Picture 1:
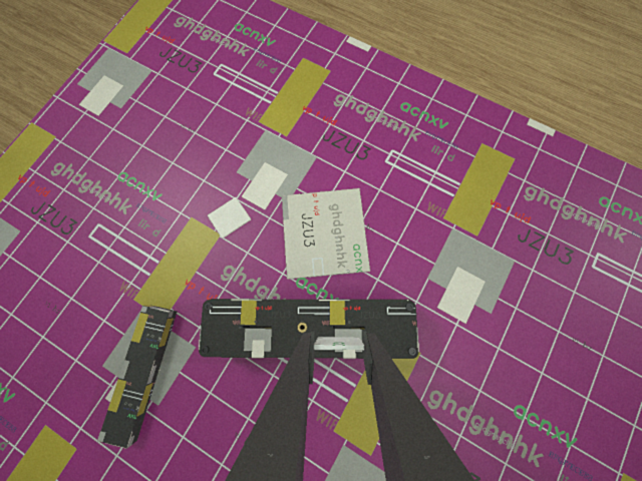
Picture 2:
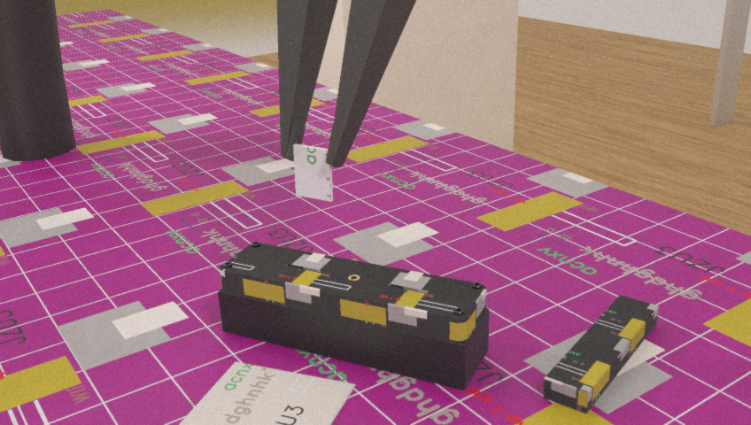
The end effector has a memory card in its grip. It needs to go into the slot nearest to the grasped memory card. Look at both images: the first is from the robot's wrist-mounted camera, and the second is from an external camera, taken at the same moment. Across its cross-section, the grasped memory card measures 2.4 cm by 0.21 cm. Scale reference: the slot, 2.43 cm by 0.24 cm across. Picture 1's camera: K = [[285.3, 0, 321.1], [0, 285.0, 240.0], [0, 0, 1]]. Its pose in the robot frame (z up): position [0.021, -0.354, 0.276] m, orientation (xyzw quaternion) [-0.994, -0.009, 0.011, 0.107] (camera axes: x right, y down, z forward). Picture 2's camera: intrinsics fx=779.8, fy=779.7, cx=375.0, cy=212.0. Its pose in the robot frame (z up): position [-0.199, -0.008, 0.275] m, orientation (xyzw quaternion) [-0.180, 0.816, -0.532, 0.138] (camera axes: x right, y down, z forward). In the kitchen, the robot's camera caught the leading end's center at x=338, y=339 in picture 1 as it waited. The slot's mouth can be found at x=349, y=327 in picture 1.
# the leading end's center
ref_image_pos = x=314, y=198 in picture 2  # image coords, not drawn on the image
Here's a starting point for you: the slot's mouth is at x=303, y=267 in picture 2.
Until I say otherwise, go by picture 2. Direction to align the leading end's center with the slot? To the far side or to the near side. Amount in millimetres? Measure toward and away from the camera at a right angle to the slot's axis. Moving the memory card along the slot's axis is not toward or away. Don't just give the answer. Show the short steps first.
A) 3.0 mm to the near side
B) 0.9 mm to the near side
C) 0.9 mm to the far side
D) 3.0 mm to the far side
Leading end at x=314, y=198, slot at x=303, y=267
Gap along the axis ≈ 47.3 mm
Pushed straight in, it lands at x=319, y=268
Its miss has a component of 2.2 px to the near side
Scale that way ≈ 0.74 px/mm
Offset = 2.2 / 0.74 = 3.0 mm
Answer: D
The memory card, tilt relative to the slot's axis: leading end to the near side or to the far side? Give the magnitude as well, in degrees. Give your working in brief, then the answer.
If it were straight, the memory card would be seen about 68° from end-on
It's seen about 67° from end-on
Its rear end leans 68 - 67 = 1° to the near side, so its leading end points to the far side
Answer: 1° to the far side
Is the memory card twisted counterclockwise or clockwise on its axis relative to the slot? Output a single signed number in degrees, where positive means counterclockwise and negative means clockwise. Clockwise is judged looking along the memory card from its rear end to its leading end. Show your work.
Across its leading end, its midline runs from x=296, y=194 to x=332, y=201
Matched to the slot, that would run from x=296, y=194 to x=332, y=201
So it's rolled about 0°
Answer: 0
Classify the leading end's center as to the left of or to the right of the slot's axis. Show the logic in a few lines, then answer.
Leading end at x=314, y=198, slot at x=303, y=267
Gap along the axis ≈ 47.3 mm
Pushed straight in, it lands at x=319, y=268
Its miss has a component of 16.1 px right
Scale that way ≈ 1.62 px/mm
Offset = 16.1 / 1.62 = 9.9 mm
Answer: right
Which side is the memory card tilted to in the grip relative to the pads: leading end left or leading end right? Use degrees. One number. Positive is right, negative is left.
-2
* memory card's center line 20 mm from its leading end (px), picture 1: x=338, y=343
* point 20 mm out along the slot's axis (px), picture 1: x=351, y=330
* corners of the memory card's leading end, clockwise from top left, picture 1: x=318, y=337, x=358, y=337, x=359, y=341, x=318, y=340
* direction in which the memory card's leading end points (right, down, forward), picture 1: [0.05, 0.21, 0.98]
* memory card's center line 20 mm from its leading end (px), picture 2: x=312, y=166
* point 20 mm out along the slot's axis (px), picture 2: x=300, y=238
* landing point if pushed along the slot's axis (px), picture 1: x=336, y=331
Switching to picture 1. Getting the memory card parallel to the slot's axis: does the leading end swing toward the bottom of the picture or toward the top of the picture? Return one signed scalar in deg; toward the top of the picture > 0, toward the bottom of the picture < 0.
0
